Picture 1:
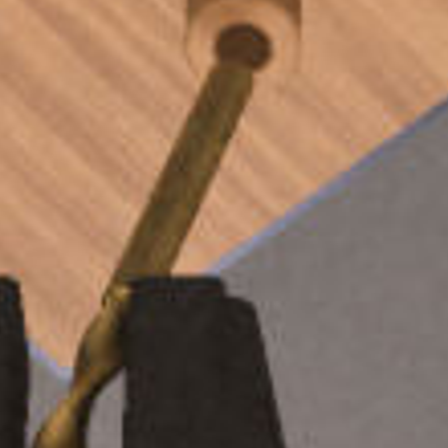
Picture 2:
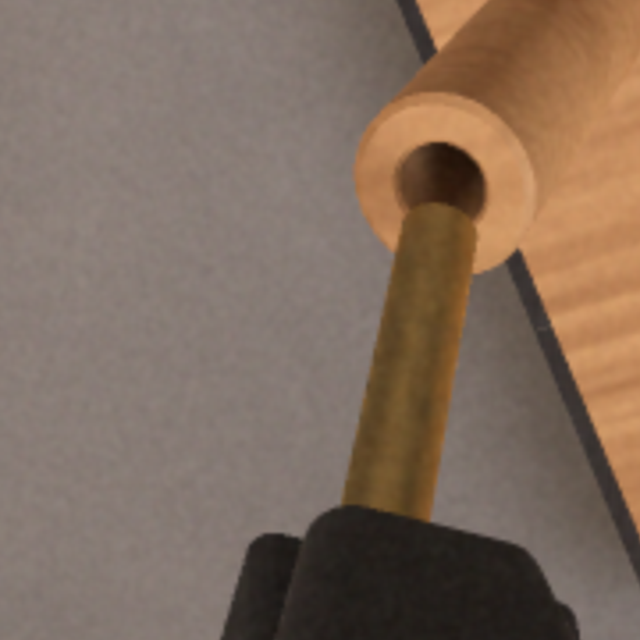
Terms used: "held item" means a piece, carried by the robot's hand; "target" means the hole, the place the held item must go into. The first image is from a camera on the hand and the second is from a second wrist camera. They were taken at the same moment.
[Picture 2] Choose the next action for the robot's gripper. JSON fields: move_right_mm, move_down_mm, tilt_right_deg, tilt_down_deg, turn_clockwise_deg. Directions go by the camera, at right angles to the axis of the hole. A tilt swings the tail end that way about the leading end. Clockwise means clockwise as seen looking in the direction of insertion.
{"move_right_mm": -0.6, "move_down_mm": -0.8, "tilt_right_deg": -8, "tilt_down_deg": -20, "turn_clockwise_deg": 0}

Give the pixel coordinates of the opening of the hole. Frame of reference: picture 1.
x=243, y=49

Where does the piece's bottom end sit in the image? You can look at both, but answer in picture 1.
x=233, y=75

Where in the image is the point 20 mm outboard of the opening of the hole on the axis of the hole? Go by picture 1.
x=242, y=209

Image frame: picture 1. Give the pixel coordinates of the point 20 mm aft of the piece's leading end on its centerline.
x=134, y=289

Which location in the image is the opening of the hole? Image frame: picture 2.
x=440, y=187

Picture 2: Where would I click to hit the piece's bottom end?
x=440, y=228

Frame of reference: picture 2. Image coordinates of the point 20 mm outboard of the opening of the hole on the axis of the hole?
x=270, y=406

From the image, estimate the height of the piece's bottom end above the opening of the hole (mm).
2

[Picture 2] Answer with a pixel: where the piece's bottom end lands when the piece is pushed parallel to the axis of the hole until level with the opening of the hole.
x=454, y=209

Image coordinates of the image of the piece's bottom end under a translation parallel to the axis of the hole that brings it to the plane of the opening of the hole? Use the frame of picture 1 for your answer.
x=233, y=60

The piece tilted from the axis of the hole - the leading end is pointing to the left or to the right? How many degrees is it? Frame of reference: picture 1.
17° right

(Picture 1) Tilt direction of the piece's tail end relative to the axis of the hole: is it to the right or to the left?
Left
